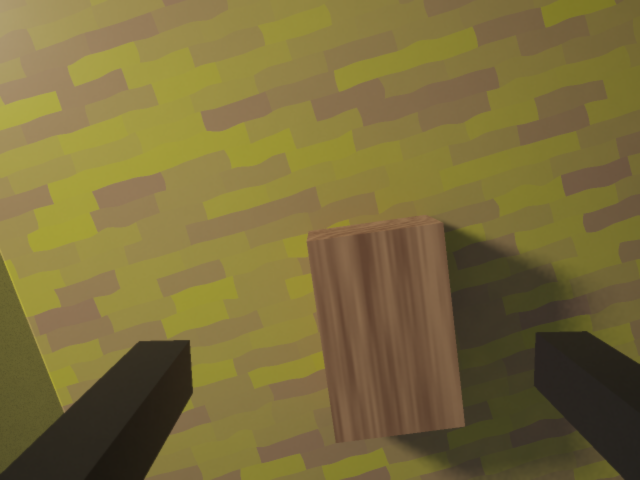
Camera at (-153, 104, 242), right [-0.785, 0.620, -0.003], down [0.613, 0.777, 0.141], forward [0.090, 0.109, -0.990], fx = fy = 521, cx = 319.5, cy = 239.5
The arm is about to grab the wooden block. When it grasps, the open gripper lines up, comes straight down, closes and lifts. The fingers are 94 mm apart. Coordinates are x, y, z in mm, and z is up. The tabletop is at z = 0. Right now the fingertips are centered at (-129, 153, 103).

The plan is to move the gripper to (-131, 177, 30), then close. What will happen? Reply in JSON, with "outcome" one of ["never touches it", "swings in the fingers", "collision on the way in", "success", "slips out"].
{"outcome": "success"}

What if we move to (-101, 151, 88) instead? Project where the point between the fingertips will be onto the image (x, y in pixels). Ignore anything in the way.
(281, 391)

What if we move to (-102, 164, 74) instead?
(312, 400)

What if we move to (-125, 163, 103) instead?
(373, 396)

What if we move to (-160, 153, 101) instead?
(450, 290)
